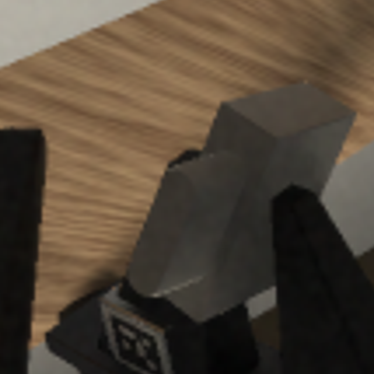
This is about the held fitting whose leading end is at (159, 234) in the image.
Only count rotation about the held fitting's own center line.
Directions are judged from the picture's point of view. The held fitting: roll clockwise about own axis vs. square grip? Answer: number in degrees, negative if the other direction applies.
16
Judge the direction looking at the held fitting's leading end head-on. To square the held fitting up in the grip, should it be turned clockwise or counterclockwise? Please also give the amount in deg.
Counterclockwise, 16 deg
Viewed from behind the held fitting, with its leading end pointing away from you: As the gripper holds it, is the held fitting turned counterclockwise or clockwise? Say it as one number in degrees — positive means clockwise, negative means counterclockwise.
-16
